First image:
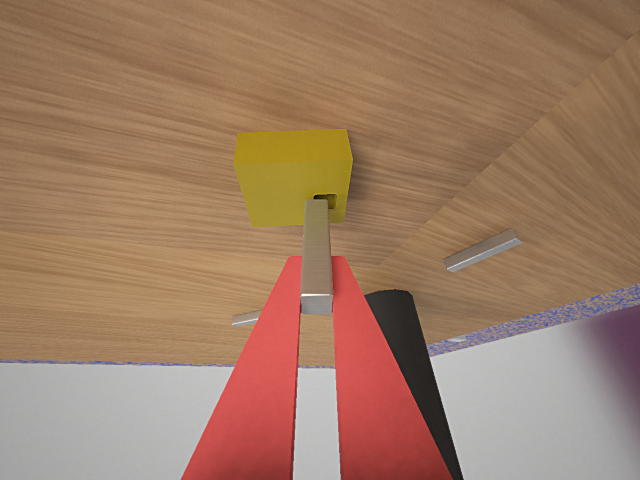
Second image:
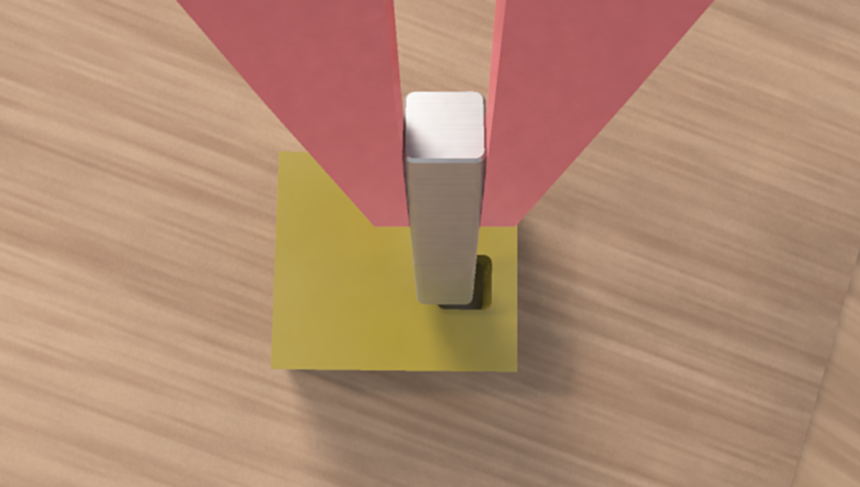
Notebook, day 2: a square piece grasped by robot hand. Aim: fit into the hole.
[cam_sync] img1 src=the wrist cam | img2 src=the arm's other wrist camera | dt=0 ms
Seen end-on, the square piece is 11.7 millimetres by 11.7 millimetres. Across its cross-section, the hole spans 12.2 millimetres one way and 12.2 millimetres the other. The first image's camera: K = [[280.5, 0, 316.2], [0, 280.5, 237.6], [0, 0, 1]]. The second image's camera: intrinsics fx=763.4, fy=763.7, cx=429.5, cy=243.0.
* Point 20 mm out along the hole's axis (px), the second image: [475, 274]
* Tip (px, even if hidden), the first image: [316, 208]
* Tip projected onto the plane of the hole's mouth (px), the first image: [316, 202]
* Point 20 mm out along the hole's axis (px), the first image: [328, 233]
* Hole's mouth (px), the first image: [324, 202]

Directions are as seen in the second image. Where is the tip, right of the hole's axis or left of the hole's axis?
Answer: Left

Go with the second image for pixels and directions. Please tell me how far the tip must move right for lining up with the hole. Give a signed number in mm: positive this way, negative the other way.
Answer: 4.7
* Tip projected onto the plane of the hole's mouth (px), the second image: [443, 280]
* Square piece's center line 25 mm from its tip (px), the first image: [316, 239]
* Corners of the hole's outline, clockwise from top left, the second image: [437, 253], [492, 254], [491, 310], [436, 309]
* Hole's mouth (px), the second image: [464, 281]
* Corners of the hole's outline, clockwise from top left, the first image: [313, 194], [337, 193], [335, 208], [313, 209]
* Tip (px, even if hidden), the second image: [444, 279]
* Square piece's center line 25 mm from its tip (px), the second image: [444, 230]

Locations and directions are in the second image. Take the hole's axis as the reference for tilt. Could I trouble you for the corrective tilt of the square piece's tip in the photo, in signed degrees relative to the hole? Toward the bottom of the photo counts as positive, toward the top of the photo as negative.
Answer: -17°
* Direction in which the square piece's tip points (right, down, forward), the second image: [0.02, 0.40, 0.92]
